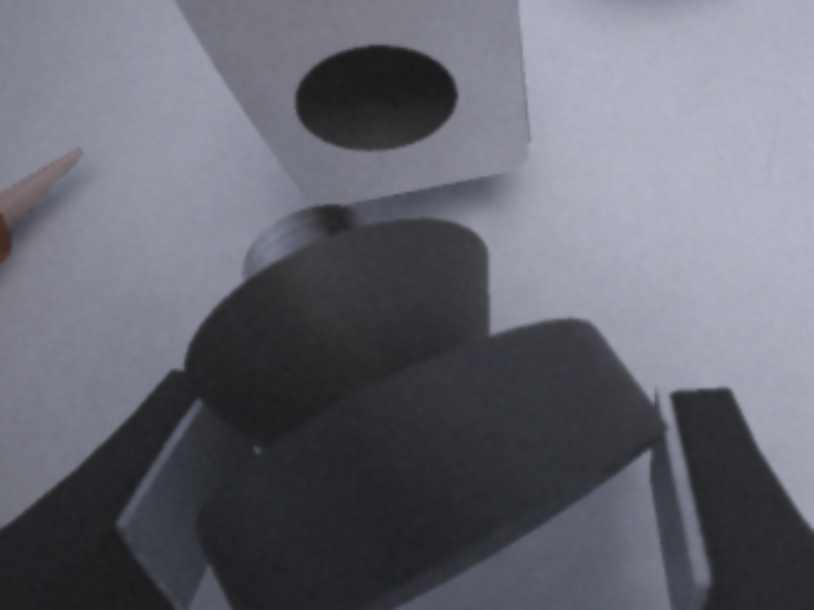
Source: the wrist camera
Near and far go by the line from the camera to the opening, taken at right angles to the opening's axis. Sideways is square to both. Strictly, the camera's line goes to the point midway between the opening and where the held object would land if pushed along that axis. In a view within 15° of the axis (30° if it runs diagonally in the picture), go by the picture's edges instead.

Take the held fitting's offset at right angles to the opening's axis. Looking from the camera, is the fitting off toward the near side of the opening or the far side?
Far side

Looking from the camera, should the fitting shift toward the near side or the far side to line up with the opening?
Near side

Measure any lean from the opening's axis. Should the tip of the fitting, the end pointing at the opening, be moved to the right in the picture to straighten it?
Yes

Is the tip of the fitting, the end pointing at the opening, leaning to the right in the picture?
No
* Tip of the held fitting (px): (307, 251)
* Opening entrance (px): (376, 103)
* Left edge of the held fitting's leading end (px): (244, 274)
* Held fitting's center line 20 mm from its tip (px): (374, 390)
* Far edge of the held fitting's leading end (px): (315, 286)
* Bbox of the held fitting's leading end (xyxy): [243, 204, 369, 293]
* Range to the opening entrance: 7.8 cm
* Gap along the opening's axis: 14 mm
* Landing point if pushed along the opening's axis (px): (306, 156)
